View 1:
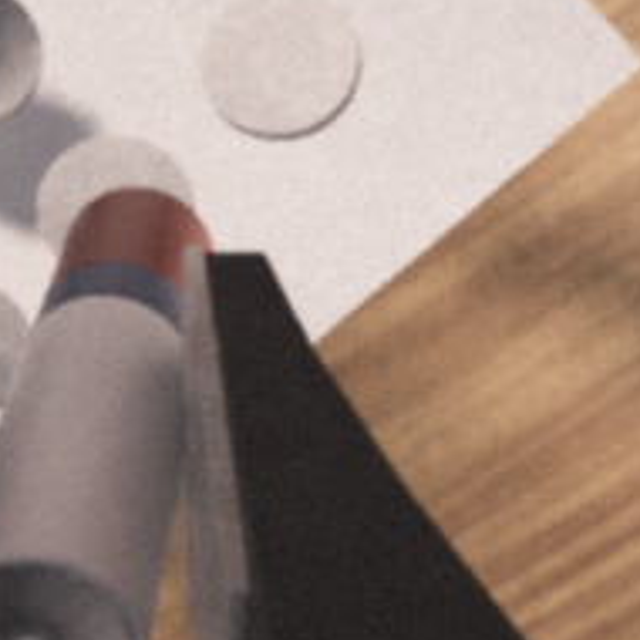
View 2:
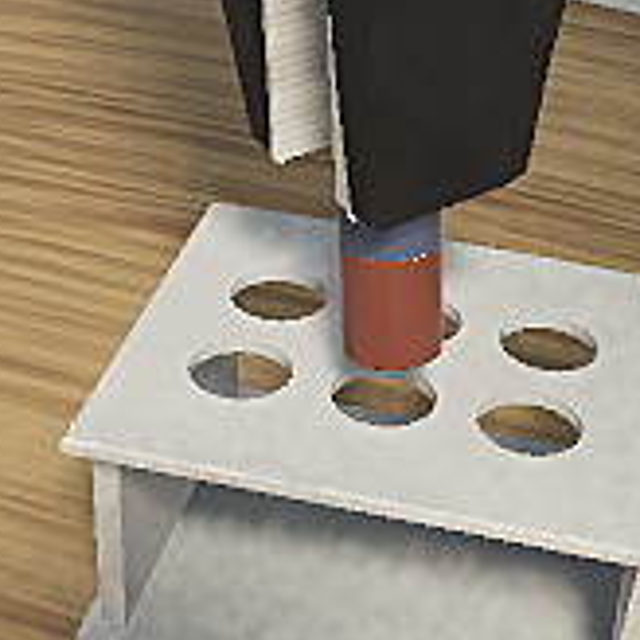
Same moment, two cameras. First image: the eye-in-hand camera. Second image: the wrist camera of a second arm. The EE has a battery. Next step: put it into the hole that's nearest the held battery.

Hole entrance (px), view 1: (115, 209)
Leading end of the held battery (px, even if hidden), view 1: (140, 255)
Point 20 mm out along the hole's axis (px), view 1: (123, 335)
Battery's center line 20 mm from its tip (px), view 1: (101, 398)
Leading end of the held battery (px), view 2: (392, 350)
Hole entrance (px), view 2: (383, 394)
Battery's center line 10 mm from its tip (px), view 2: (390, 263)
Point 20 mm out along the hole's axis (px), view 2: (397, 234)
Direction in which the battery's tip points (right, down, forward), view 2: [0.07, 0.82, 0.57]
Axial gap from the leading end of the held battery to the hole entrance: 6.9 mm
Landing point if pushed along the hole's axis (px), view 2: (388, 403)
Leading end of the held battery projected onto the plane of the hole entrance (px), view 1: (136, 215)
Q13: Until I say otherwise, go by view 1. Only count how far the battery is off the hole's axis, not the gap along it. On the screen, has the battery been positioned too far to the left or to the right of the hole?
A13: It has been positioned too far to the right.
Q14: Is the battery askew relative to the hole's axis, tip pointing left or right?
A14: Right
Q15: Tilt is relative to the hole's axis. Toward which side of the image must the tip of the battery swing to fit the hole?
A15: Left
